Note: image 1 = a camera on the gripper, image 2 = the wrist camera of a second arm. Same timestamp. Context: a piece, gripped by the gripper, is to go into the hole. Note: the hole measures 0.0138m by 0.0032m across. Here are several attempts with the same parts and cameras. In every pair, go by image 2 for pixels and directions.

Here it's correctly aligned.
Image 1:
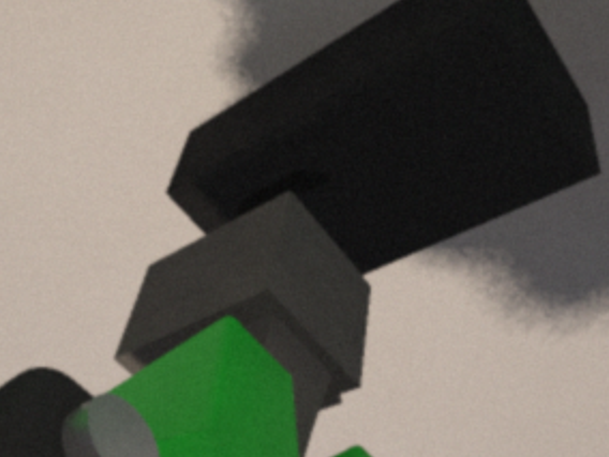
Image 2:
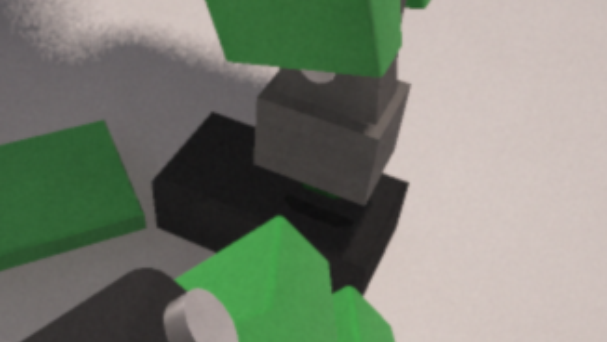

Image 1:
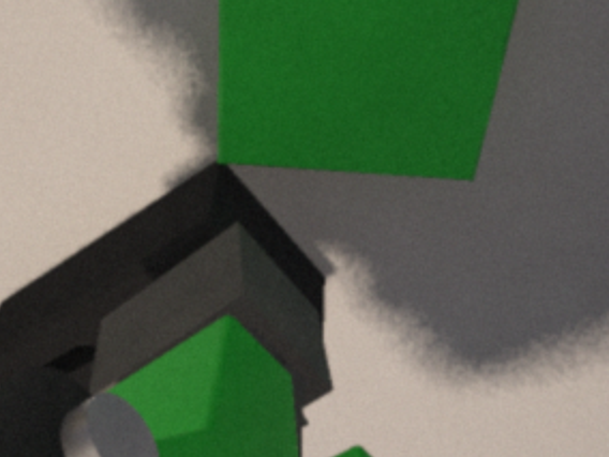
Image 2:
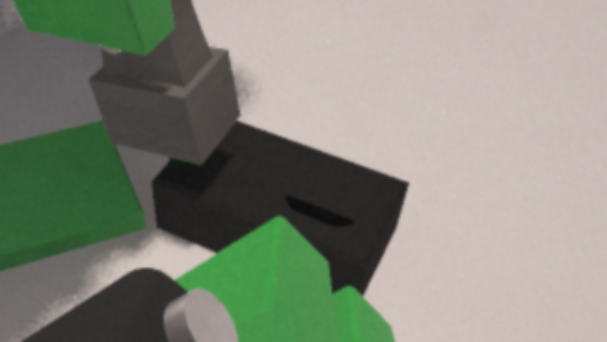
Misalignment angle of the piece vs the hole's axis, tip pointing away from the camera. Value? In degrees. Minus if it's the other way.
-4
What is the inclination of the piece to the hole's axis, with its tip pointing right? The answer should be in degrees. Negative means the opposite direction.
10

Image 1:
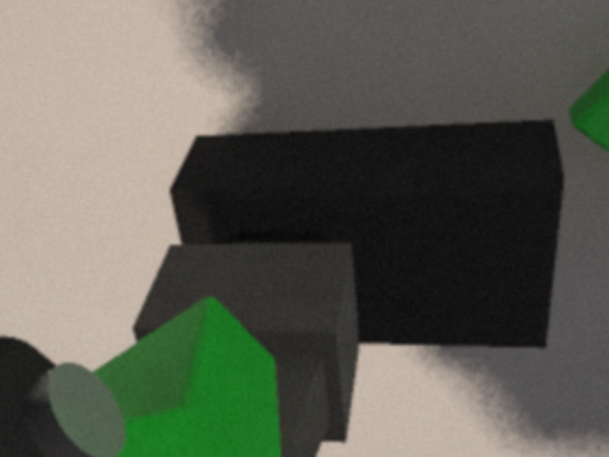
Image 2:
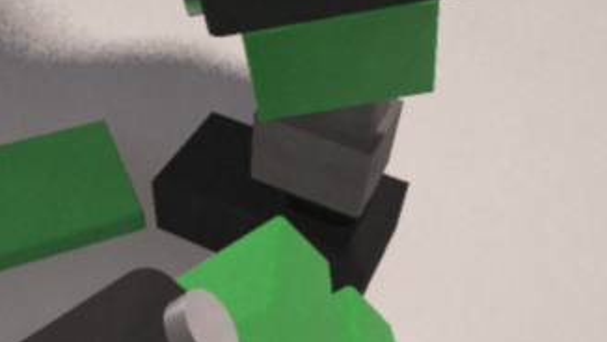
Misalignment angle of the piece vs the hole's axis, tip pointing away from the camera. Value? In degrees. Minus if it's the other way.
0
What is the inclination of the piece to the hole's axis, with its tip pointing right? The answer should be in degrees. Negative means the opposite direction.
0

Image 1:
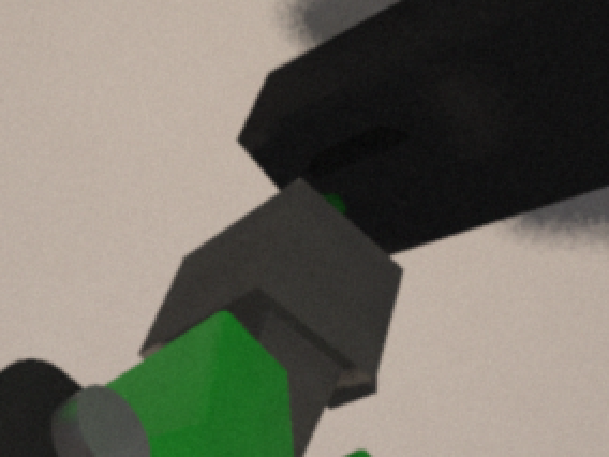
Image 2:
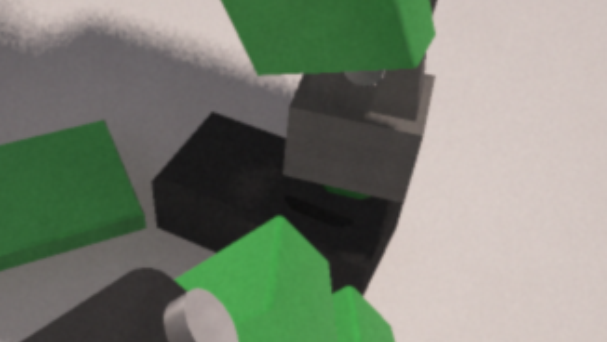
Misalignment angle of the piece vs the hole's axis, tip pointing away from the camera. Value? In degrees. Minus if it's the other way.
0
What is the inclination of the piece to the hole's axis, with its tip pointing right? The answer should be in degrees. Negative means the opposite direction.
0

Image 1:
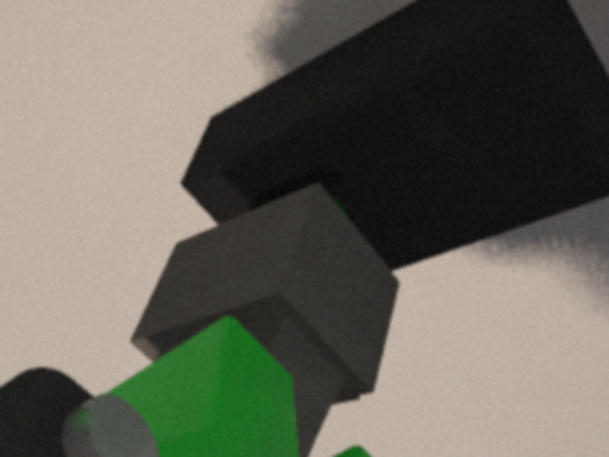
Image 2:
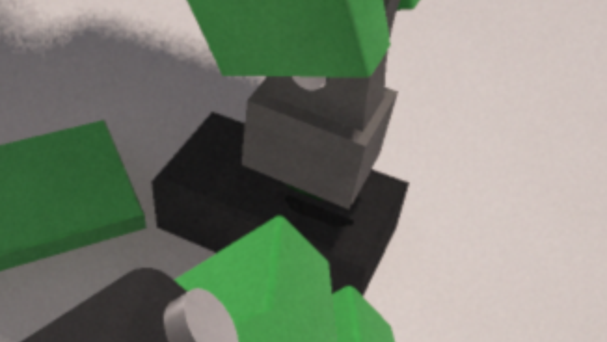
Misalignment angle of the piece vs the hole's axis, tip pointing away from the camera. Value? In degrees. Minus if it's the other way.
1
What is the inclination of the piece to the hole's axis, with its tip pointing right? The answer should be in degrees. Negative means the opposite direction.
-2

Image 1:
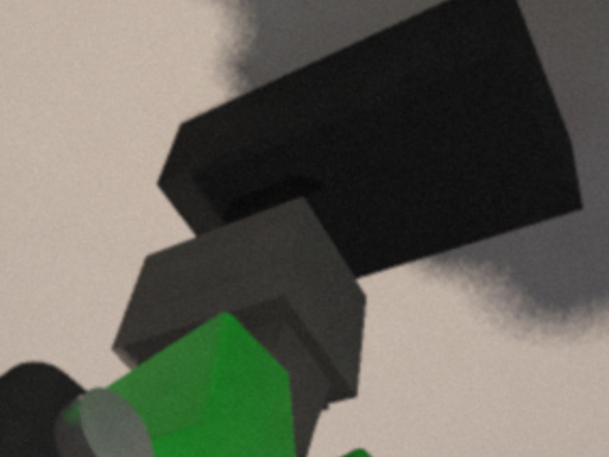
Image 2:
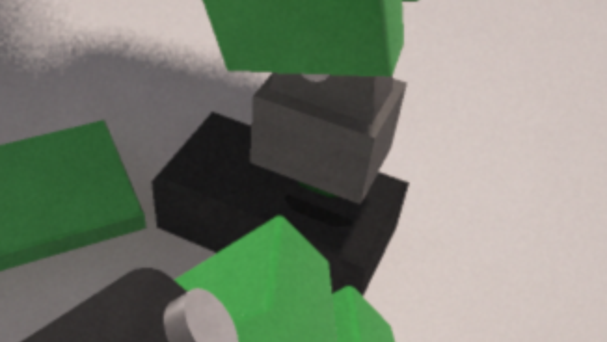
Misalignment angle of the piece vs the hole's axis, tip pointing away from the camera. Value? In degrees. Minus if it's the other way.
0
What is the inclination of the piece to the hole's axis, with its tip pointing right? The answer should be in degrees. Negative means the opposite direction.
0
